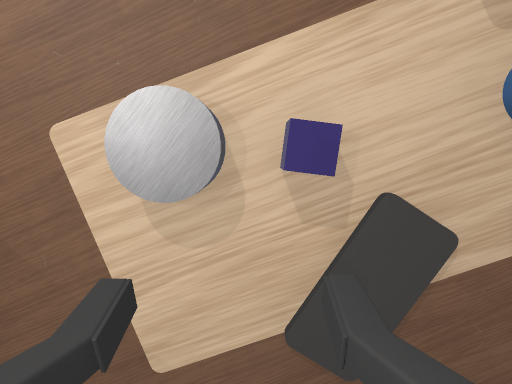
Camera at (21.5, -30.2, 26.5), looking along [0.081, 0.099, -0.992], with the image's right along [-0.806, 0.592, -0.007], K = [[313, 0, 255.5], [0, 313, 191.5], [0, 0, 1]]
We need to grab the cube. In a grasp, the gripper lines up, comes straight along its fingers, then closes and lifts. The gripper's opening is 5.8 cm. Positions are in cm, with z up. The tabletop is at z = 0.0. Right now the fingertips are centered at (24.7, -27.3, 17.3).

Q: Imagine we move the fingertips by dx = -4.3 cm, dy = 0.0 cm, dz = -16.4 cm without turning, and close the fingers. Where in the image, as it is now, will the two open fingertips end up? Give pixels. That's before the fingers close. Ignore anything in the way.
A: (254, 174) and (325, 172)

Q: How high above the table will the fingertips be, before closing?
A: 0.9 cm

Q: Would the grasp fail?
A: Yes
